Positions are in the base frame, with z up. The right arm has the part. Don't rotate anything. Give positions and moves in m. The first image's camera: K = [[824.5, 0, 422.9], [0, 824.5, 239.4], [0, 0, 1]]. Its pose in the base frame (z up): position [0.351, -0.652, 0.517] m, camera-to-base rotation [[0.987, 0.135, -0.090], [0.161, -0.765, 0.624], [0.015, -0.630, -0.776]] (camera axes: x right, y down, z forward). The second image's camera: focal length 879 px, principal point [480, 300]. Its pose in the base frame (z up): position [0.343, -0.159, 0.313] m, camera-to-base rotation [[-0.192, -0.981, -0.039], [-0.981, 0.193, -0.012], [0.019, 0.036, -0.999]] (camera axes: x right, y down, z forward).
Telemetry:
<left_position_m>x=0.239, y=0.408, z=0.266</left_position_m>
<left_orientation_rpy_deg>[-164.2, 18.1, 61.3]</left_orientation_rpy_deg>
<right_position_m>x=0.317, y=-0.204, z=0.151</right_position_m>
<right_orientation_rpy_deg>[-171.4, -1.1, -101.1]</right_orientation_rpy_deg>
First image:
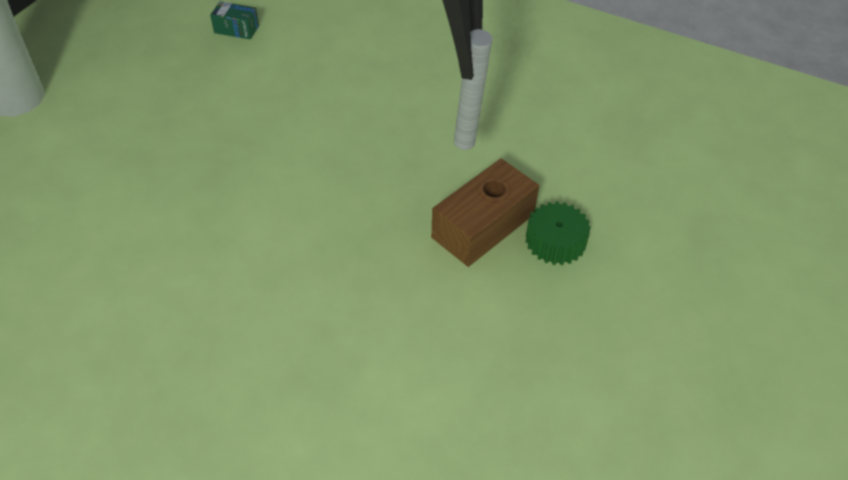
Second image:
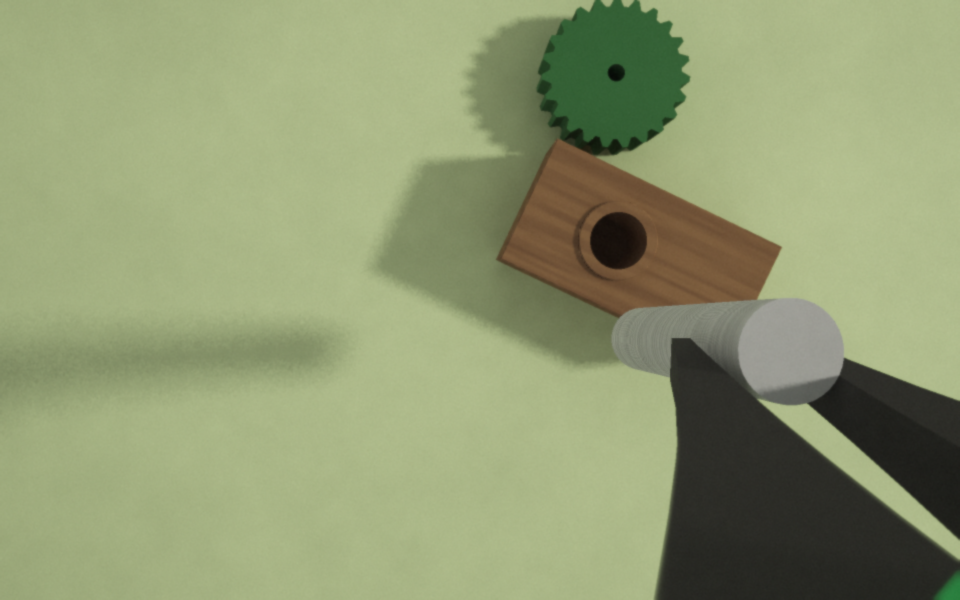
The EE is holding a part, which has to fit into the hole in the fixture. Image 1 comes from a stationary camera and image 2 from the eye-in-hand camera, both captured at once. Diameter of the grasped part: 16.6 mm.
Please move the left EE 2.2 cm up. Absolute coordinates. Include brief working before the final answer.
Now at x=0.239, y=0.408, z=0.266
Move by x=0.000, y=0.000, z=0.022
x: 0.239 + 0.000 = 0.239
y: 0.408 + 0.000 = 0.408
z: 0.266 + 0.022 = 0.288
Answer: x=0.239, y=0.408, z=0.288
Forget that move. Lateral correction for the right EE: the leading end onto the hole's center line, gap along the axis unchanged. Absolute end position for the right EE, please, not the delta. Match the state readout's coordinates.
x=0.344, y=-0.210, z=0.151
